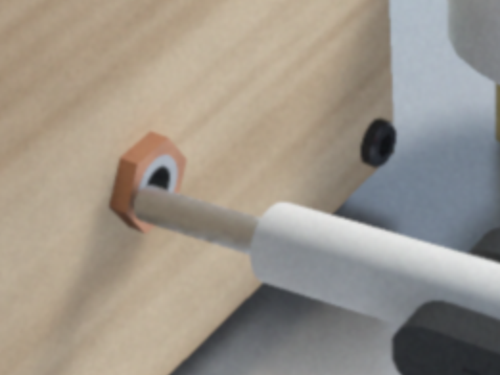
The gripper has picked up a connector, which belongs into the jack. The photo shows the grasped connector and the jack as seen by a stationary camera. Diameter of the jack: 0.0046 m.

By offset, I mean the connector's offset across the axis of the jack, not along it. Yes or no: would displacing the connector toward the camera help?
No

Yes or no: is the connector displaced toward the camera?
Yes
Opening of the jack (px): [157, 186]

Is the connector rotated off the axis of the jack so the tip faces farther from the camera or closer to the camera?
Farther
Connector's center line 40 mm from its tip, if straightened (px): [465, 327]
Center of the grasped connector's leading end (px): [141, 202]
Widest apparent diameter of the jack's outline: 43 px
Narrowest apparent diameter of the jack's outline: 22 px
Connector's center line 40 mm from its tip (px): [455, 296]
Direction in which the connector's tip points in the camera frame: [-0.81, -0.22, 0.54]
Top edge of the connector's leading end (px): [145, 189]
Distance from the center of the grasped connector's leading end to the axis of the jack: 3.2 mm
